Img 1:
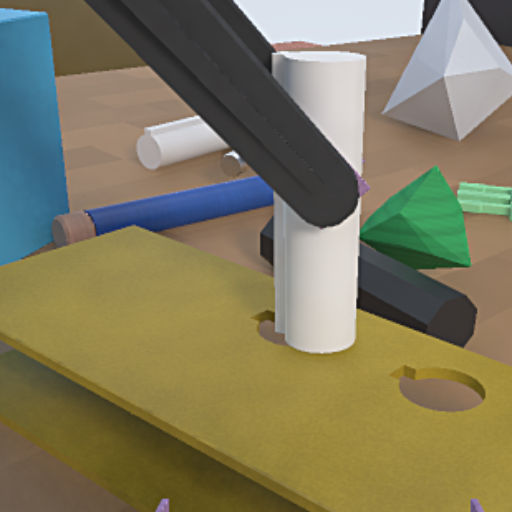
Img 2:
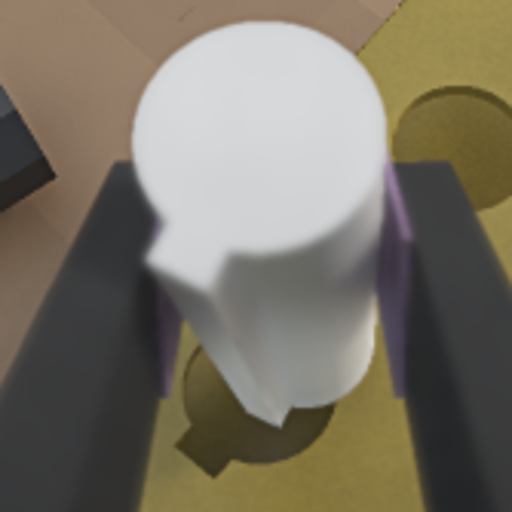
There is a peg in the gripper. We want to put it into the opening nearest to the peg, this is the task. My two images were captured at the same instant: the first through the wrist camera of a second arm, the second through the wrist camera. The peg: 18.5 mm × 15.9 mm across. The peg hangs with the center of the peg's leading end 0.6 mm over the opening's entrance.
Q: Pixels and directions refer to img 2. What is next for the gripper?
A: Tilt the peg's top 2° to the right, pivoting on its tip. Twist it 12° clockwise, as seen from its top. Shift the peg 5.3 mm to the left and 5.6 mm toward the bottom of the picture. Then guide it straight in.
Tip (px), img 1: (320, 337)
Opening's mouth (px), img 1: (295, 328)
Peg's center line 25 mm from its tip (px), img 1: (321, 231)
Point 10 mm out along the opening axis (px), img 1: (296, 289)
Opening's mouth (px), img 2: (259, 389)
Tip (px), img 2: (305, 341)
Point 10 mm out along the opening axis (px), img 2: (254, 370)
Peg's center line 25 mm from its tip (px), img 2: (292, 284)
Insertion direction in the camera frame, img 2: [0.03, 0.55, 0.84]
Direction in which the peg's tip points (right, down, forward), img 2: [0.07, 0.52, 0.85]
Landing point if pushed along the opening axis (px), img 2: (305, 342)
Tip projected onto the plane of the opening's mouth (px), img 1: (319, 340)
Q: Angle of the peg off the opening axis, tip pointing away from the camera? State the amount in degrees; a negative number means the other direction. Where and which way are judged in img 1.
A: -2
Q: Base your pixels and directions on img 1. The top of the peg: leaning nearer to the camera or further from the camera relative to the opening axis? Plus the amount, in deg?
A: 2° further
